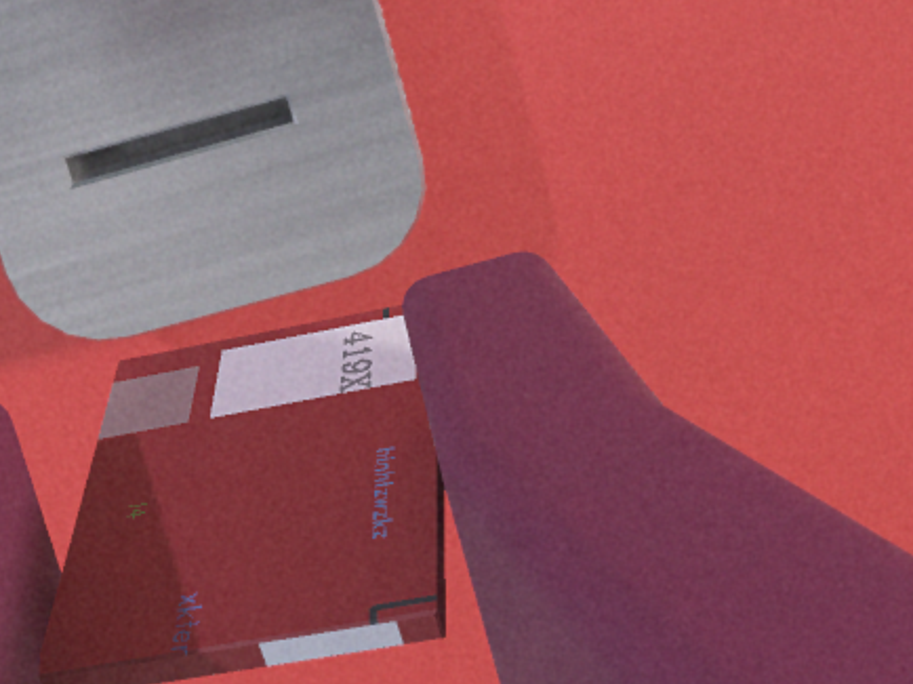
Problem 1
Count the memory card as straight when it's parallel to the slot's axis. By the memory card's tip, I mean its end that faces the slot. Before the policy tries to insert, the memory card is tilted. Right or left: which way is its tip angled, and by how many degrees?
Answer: Right, 3 degrees

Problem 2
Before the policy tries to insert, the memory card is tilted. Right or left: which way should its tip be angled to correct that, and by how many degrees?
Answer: Left, 3 degrees

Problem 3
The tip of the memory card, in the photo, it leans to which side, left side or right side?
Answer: right

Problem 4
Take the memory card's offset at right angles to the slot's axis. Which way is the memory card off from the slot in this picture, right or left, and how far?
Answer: Right, 10.4 mm

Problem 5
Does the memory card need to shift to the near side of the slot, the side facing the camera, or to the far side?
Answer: far

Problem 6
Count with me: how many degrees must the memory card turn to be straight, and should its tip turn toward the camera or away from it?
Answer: 12 degrees, away from the camera.

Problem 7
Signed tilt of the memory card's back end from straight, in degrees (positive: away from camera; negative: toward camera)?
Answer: +12°
